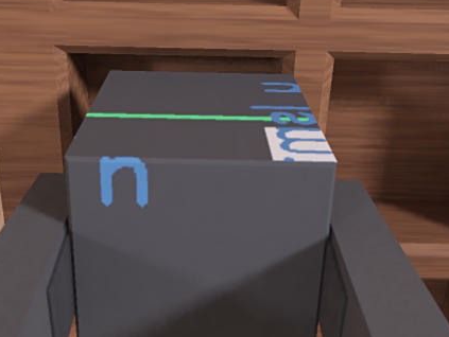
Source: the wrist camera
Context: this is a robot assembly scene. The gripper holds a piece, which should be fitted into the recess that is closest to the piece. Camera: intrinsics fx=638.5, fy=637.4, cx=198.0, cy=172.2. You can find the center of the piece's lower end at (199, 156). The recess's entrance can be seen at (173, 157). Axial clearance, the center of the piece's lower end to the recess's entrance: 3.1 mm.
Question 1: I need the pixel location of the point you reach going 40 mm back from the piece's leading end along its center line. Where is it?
(198, 264)
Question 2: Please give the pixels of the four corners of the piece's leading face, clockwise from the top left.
(113, 72), (289, 76), (277, 231), (118, 227)
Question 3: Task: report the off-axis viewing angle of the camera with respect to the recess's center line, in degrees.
26°
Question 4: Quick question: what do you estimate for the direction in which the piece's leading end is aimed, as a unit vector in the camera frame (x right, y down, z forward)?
[0.01, -0.40, 0.92]
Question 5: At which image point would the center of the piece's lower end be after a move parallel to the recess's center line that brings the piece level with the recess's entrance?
(199, 149)
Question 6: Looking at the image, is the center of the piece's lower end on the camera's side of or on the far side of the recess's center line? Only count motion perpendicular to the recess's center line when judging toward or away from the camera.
camera's side
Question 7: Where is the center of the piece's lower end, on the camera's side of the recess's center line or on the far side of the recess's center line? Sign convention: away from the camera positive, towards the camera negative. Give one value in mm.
-2.1
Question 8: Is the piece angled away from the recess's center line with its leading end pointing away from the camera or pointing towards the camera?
away
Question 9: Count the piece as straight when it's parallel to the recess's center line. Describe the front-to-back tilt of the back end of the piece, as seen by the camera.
Leaning toward the camera
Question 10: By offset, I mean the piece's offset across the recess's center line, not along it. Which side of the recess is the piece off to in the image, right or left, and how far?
Right, 5.0 mm
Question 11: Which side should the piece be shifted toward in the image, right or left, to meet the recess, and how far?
Left, 5.0 mm
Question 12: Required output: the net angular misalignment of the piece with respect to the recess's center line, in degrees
4°
